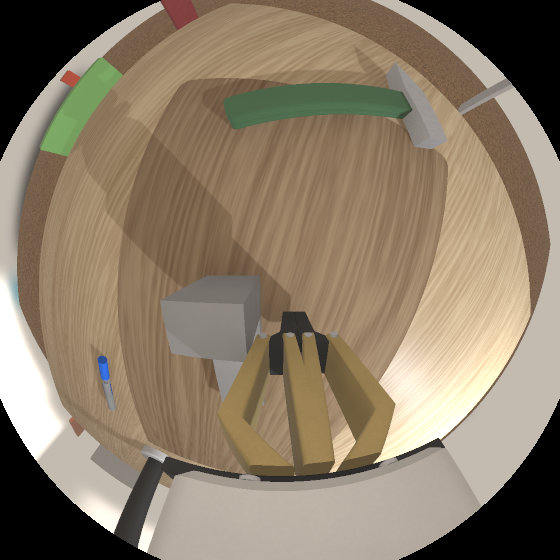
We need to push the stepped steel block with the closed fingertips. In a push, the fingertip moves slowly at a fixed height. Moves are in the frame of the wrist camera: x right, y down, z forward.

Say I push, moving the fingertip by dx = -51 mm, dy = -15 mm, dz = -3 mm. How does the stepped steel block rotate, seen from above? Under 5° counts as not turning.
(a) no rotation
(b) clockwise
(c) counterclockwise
c
